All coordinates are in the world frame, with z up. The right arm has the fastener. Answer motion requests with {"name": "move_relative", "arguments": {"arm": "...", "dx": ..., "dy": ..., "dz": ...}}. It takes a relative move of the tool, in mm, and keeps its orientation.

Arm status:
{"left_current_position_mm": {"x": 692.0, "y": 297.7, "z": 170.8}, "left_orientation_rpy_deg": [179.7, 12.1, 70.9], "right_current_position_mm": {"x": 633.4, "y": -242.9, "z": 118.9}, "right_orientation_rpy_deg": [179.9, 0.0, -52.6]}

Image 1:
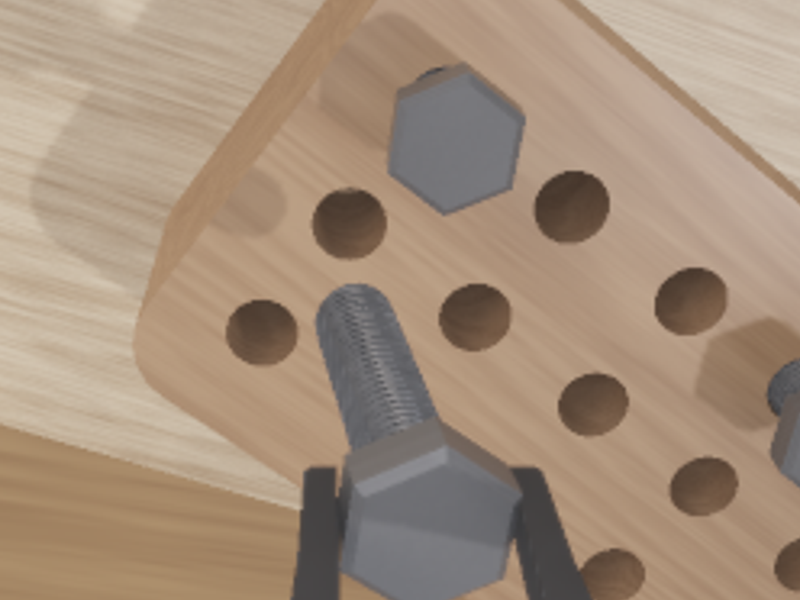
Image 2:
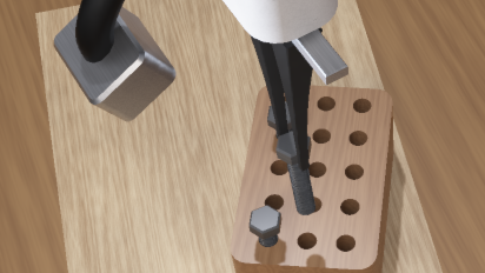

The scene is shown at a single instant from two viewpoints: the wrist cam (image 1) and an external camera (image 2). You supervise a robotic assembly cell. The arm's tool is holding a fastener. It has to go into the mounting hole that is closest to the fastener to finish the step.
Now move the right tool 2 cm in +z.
{"name": "move_relative", "arguments": {"arm": "right", "dx": 0.0, "dy": 0.0, "dz": 20.0}}
